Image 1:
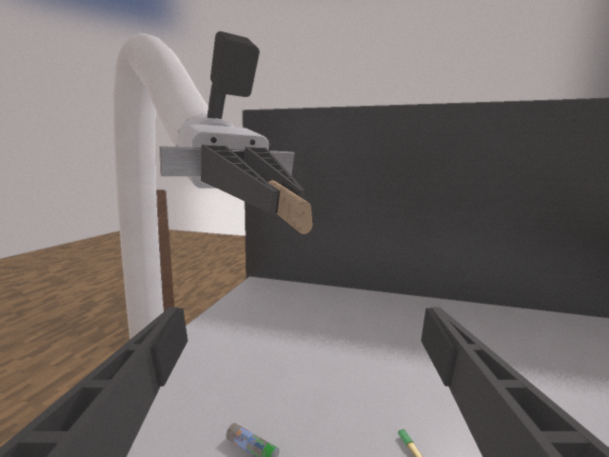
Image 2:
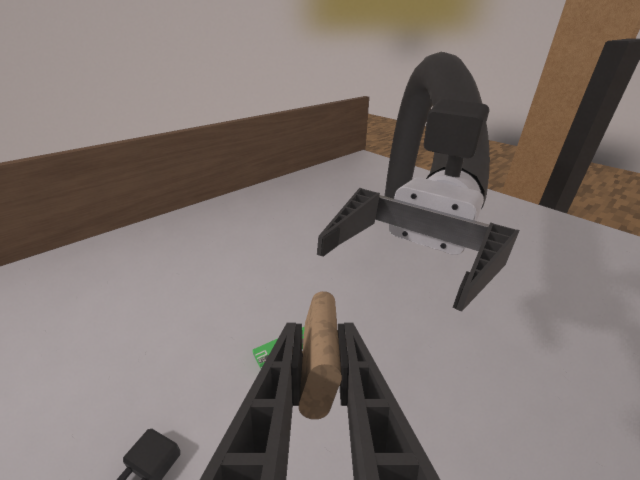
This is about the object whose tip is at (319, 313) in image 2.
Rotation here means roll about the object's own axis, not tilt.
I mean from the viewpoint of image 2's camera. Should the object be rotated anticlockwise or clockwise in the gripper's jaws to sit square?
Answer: Anticlockwise
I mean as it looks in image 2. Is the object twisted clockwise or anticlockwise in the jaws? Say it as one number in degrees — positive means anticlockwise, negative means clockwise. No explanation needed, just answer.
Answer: -15
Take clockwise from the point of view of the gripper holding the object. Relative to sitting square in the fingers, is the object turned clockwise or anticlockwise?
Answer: Clockwise
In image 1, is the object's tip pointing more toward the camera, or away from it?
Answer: Toward
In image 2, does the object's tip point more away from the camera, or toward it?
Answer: Away
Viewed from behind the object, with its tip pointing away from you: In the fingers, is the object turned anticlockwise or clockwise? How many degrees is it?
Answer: 15° clockwise
